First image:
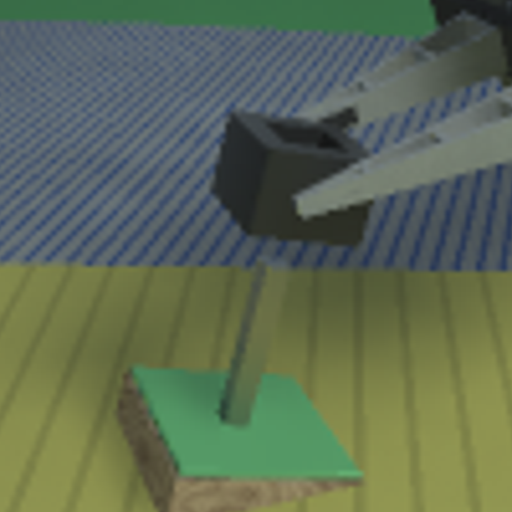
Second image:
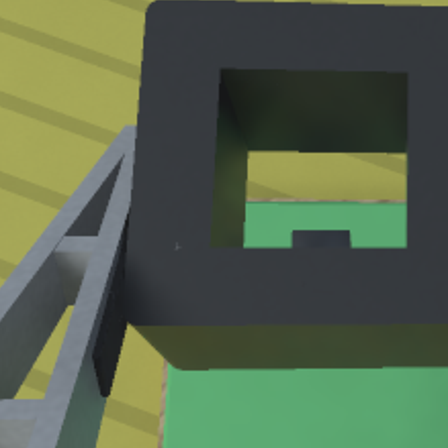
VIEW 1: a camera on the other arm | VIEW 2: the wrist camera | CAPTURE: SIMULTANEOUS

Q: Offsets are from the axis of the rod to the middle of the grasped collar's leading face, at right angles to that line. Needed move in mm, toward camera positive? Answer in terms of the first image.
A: 1.0 mm
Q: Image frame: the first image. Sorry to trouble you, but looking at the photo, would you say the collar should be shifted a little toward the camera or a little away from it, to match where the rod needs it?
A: toward
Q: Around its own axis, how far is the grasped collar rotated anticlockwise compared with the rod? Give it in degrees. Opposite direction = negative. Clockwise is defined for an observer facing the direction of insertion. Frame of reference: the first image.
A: 0
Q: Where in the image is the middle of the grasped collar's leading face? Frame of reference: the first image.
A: [283, 218]
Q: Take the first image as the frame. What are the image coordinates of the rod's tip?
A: [274, 262]
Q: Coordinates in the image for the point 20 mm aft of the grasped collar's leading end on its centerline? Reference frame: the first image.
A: [303, 142]
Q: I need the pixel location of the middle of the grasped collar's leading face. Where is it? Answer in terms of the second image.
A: [326, 226]
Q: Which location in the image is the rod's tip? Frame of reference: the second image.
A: [320, 257]
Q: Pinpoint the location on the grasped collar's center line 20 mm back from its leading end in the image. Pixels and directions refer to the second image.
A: [313, 163]
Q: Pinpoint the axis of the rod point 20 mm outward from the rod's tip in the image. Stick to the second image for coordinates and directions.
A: [308, 205]
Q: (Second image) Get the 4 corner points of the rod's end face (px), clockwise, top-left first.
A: [292, 230], [349, 230], [348, 285], [290, 285]
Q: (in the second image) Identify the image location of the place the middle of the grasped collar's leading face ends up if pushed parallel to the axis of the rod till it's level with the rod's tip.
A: [331, 255]
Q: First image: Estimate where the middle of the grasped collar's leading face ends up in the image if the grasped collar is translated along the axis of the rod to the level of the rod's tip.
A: [272, 260]
